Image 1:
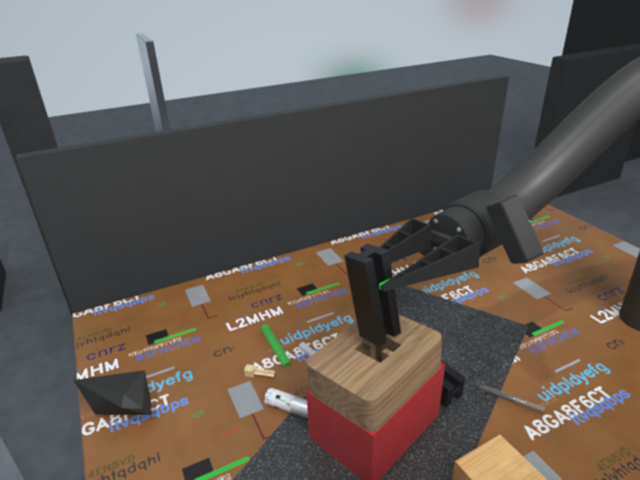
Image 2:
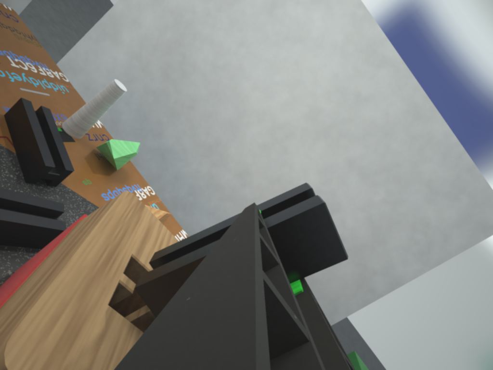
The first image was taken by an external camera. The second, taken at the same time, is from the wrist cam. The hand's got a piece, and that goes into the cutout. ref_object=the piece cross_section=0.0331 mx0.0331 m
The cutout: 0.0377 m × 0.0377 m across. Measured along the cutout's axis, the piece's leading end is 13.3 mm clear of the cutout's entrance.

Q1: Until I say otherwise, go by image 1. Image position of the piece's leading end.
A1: (380, 335)

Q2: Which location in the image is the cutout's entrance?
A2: (377, 346)

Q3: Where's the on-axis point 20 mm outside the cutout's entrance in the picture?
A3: (376, 331)

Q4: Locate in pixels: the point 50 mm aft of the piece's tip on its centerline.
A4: (373, 296)

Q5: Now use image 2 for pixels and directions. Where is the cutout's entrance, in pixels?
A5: (145, 296)

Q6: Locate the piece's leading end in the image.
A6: (160, 291)

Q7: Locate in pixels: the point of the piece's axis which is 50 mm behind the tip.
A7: (238, 256)

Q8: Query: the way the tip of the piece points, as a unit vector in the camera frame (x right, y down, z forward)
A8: [-0.90, 0.43, 0.10]

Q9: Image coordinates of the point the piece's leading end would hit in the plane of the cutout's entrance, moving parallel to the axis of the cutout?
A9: (142, 301)

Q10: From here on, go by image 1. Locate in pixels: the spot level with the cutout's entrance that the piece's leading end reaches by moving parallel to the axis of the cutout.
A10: (380, 344)

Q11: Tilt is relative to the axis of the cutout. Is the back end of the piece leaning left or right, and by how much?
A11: Left, 6°

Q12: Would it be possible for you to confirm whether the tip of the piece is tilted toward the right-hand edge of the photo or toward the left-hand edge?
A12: It is tilted toward the right-hand edge.

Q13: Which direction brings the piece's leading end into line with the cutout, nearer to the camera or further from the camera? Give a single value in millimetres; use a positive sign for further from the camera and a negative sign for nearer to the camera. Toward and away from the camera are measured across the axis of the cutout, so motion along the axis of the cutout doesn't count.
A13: -3

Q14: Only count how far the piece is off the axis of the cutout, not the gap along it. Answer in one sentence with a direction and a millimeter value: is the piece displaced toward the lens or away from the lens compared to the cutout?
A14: It is displaced 3 mm away from the lens.

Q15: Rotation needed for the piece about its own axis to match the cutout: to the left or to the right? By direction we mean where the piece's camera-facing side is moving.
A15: Right

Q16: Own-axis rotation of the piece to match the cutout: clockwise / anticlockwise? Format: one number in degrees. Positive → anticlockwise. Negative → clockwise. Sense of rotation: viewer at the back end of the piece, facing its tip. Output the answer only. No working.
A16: +8

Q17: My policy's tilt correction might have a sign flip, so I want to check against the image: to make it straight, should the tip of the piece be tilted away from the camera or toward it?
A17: The tip should be tilted away from the camera.

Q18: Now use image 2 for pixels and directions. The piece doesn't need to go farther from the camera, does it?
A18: Yes, it does.

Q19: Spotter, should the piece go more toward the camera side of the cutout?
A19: No

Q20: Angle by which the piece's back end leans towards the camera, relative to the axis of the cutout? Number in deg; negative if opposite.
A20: -5

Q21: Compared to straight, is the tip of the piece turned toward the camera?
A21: Yes
